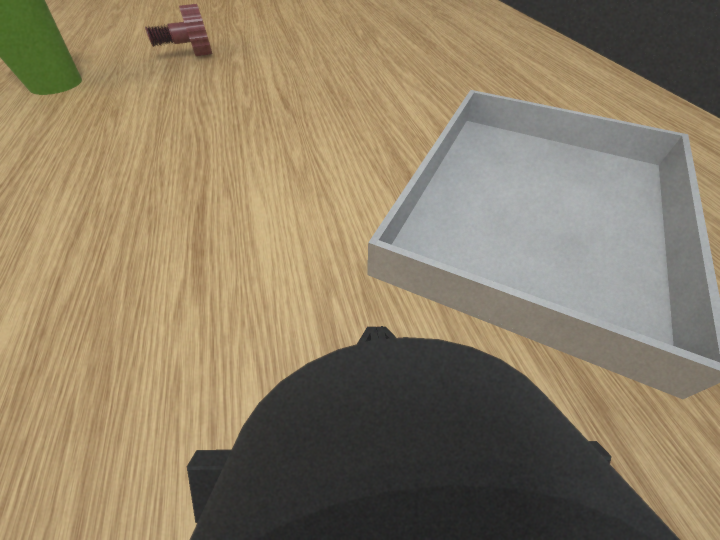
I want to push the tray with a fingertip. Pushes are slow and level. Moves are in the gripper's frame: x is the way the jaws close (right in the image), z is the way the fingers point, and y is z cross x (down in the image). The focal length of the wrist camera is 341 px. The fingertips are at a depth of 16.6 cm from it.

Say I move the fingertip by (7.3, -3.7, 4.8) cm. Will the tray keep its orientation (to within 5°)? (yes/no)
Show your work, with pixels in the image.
The push goes from (376, 334) to (492, 241).
In the image, it goes mostly right.
The center of mass is at (540, 205).
The push's line passes through the center of mass.
Pushing right, through the center of mass, slides it with almost no turn.
Answer: yes

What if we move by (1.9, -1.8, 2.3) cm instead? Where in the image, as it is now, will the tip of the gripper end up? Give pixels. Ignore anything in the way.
(408, 285)
